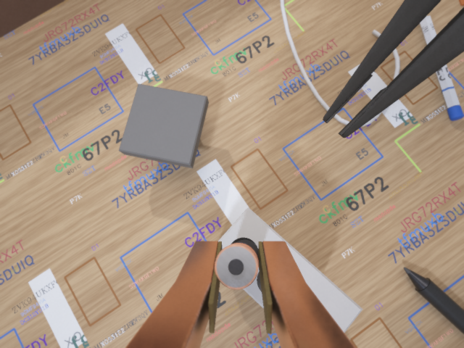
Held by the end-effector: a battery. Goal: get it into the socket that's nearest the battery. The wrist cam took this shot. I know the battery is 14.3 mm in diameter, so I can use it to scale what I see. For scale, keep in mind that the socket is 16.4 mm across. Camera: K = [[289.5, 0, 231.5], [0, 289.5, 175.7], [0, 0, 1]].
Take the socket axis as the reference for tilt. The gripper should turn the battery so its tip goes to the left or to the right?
So the tip goes to the left.
